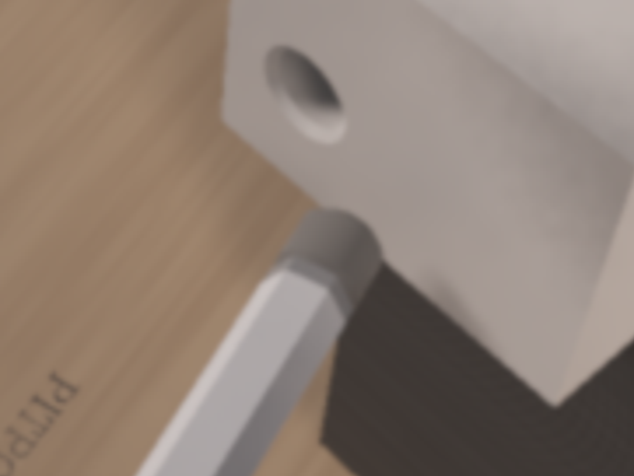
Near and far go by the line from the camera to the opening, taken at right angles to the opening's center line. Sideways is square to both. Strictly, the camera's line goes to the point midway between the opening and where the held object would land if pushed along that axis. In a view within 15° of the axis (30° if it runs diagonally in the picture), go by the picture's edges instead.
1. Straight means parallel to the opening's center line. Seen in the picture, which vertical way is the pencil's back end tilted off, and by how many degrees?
Down, 16°
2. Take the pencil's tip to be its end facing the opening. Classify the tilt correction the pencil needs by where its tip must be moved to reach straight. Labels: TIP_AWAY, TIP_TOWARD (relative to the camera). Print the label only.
TIP_TOWARD
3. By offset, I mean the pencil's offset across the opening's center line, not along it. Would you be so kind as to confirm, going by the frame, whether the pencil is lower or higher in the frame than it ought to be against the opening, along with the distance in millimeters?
Lower, 15.9 mm
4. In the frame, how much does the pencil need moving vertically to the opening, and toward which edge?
15.9 mm, toward the top edge
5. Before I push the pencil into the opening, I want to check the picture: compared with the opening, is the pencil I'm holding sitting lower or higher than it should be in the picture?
lower
